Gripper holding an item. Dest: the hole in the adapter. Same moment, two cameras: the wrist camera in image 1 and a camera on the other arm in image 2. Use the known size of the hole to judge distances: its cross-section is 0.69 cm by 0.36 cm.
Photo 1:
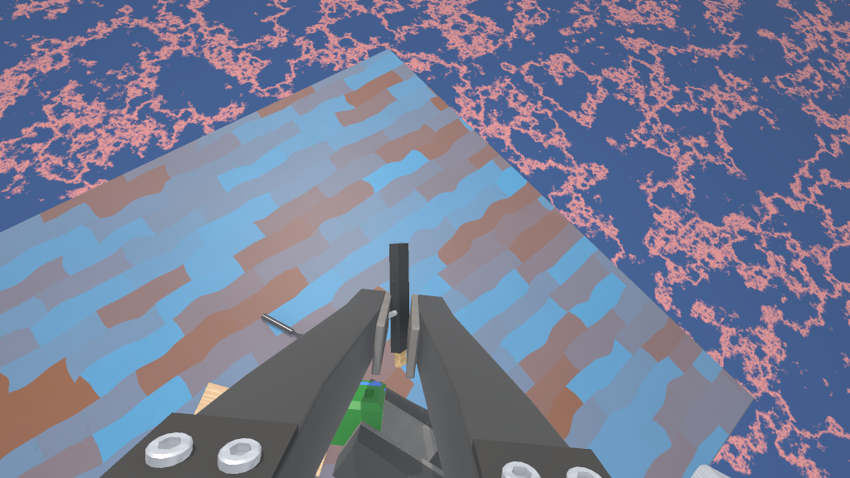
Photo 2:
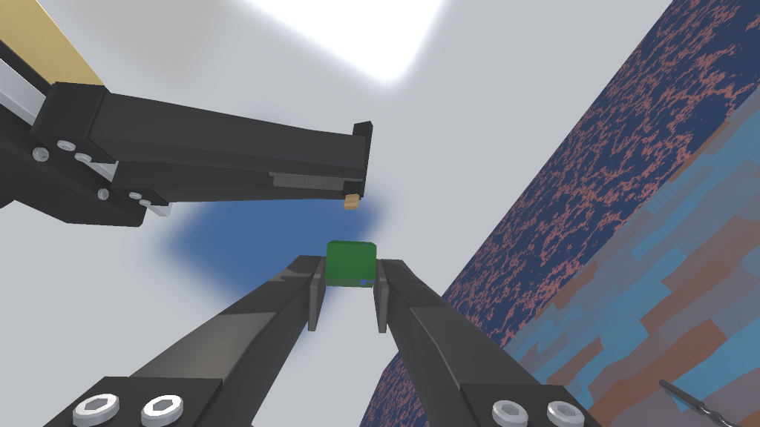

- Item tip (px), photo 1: (400, 364)
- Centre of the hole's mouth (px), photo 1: (369, 393)
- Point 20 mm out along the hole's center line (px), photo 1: (374, 342)
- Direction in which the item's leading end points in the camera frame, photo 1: [0.01, 1.00, 0.03]
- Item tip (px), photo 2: (350, 207)
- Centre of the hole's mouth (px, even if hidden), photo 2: (348, 243)
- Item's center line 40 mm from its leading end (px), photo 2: (362, 133)
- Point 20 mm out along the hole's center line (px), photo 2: (350, 200)
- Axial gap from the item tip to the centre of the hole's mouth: 0.012 m
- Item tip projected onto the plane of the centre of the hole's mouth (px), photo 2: (349, 236)
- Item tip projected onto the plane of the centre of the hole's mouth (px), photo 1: (397, 395)
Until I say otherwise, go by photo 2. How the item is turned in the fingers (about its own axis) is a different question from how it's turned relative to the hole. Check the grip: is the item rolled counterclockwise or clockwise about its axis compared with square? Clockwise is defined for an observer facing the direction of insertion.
Clockwise
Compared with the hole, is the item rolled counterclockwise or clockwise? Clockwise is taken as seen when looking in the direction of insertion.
Clockwise
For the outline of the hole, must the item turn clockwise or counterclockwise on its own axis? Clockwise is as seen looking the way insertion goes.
Counterclockwise
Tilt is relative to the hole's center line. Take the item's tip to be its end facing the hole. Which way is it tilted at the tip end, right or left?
left
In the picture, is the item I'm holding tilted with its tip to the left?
Yes
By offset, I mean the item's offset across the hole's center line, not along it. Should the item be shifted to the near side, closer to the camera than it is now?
No
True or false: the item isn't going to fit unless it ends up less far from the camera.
False
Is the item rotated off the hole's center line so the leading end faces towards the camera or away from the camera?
Towards
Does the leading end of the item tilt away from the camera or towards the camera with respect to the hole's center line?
Towards
